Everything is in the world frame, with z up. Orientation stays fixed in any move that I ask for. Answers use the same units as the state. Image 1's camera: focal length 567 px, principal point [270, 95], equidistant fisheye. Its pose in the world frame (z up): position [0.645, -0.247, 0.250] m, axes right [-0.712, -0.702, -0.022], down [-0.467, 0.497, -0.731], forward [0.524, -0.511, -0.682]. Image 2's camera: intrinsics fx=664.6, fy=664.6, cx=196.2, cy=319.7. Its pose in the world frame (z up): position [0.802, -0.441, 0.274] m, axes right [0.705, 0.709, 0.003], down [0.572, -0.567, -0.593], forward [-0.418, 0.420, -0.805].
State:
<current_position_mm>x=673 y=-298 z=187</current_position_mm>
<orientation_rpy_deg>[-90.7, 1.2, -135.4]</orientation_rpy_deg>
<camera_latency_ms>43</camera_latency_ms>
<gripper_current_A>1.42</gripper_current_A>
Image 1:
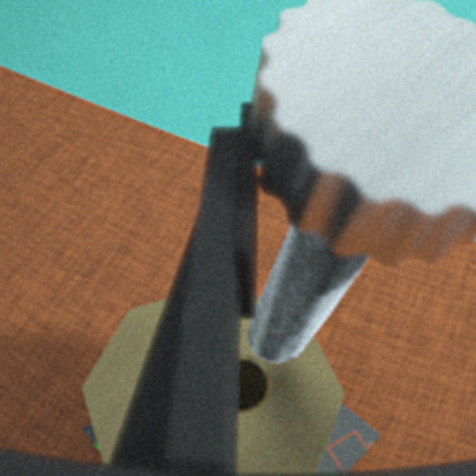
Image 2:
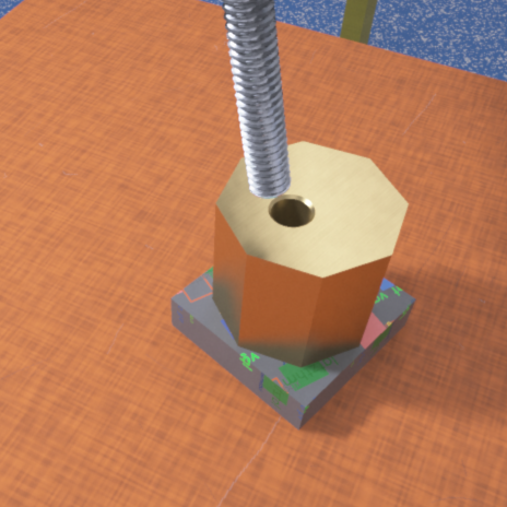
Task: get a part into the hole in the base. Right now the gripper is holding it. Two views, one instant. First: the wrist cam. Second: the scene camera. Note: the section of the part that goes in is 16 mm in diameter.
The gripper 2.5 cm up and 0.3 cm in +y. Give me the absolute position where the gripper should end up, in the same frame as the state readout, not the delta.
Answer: x=673 y=-295 z=212
